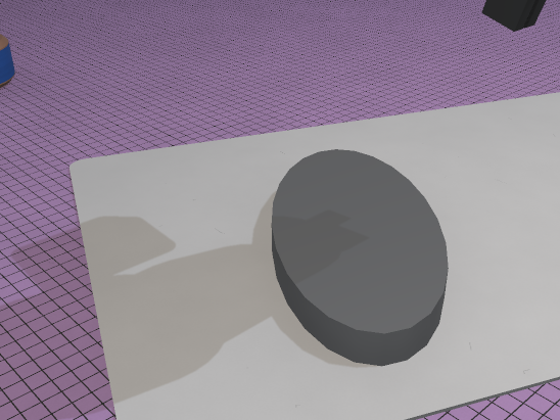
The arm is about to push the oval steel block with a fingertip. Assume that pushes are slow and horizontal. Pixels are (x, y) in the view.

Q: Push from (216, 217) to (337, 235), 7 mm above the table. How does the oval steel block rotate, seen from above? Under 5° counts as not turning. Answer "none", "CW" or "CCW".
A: none
